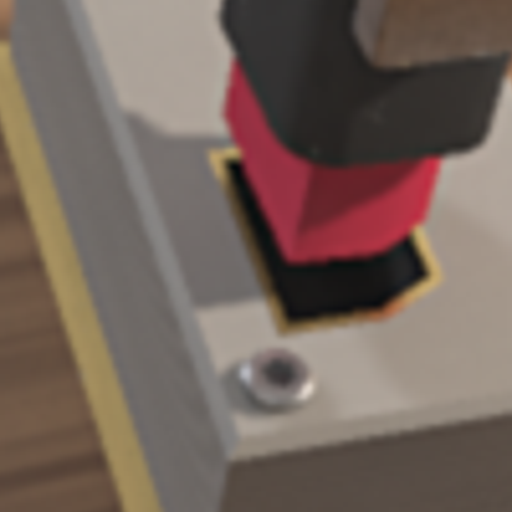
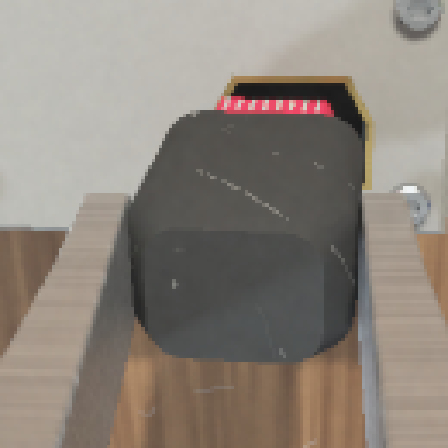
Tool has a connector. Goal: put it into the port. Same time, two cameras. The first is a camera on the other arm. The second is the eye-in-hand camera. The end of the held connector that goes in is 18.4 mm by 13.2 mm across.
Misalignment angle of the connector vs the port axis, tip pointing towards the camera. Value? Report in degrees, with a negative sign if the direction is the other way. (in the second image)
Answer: -3
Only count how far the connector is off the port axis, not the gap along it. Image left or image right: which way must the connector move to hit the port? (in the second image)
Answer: Image right
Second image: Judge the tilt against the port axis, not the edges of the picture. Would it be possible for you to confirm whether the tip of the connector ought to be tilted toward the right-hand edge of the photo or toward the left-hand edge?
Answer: It ought to be tilted toward the left-hand edge.
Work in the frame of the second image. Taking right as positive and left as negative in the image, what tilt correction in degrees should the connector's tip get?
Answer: -5°
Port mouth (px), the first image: (330, 229)
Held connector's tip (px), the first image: (326, 180)
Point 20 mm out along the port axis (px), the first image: (368, 63)
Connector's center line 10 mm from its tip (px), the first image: (348, 90)
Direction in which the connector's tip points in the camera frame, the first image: [-0.17, 0.73, 0.66]
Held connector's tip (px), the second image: (274, 149)
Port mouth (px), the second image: (290, 133)
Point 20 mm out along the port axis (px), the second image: (289, 207)
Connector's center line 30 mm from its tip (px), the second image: (243, 261)
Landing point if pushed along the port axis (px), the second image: (275, 135)
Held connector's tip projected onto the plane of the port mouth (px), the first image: (319, 212)
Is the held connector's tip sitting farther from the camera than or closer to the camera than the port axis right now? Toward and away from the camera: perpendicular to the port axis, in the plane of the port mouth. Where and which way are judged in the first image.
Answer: Farther
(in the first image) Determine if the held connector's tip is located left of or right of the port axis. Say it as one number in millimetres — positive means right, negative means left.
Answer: -1
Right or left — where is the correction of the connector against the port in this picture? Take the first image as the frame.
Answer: Right
